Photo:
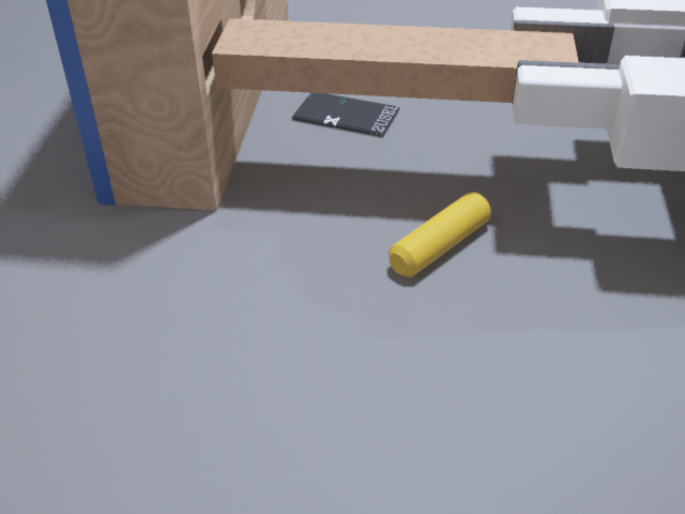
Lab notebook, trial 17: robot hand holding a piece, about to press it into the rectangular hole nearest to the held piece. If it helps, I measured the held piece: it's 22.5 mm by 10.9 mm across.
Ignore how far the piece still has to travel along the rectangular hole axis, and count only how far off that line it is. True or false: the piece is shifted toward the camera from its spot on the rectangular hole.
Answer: False

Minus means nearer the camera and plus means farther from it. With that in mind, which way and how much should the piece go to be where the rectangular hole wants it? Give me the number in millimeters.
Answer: -4 mm

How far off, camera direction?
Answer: 4 mm too far from the camera.

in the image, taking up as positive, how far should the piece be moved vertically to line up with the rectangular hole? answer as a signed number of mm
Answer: -1 mm

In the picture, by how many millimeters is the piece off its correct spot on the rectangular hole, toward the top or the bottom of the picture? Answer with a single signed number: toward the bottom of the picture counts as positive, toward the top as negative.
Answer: -1 mm
